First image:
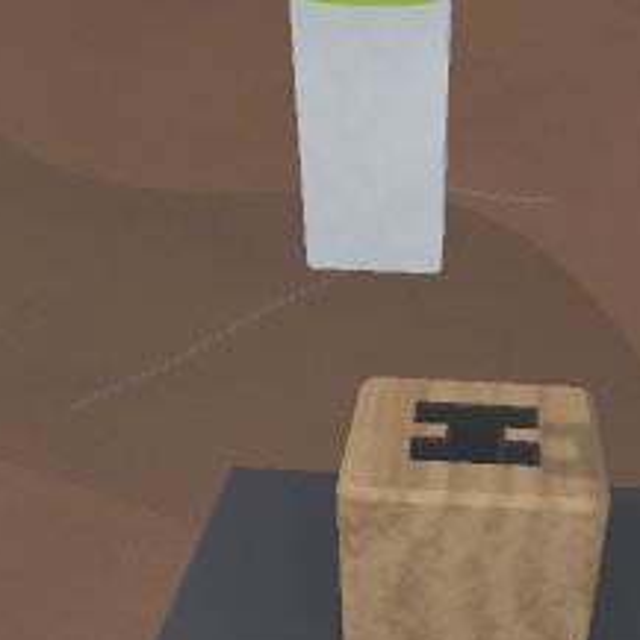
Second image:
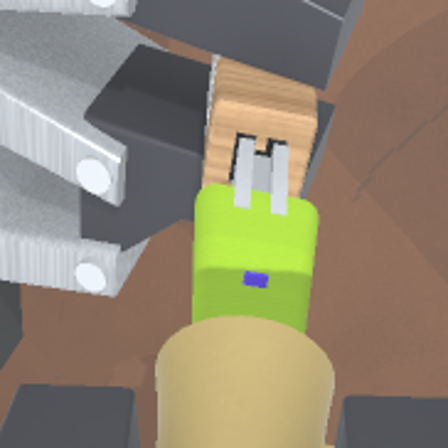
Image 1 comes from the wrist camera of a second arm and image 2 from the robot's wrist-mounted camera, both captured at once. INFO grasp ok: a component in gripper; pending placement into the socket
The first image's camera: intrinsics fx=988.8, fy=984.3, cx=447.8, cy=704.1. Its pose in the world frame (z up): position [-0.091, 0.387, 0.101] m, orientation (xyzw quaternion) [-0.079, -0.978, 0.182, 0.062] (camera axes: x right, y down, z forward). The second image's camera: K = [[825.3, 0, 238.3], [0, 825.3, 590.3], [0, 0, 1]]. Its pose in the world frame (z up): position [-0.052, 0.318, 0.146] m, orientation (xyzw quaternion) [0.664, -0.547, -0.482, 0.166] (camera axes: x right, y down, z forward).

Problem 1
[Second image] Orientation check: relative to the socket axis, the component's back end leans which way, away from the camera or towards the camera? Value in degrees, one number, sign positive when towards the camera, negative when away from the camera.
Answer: 1
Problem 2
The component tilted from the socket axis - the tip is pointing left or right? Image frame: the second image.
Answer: right
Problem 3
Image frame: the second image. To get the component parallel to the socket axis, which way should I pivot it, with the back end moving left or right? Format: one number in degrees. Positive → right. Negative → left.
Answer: 2
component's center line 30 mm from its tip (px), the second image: (246, 366)
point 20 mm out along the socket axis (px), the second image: (256, 275)
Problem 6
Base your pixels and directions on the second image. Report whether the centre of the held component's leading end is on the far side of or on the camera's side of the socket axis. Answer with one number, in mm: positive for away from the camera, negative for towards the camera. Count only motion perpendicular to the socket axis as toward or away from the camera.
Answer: -4.2
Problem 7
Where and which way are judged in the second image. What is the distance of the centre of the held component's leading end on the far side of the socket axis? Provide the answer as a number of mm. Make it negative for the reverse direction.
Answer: -4.2
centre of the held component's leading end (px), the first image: (379, 247)
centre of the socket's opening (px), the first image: (475, 432)
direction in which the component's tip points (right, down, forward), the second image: [0.05, -0.84, 0.55]
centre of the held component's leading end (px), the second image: (260, 164)
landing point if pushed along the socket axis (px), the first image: (380, 432)
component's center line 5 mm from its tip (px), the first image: (376, 102)
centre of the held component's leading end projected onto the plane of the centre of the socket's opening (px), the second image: (260, 123)
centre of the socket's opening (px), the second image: (257, 161)
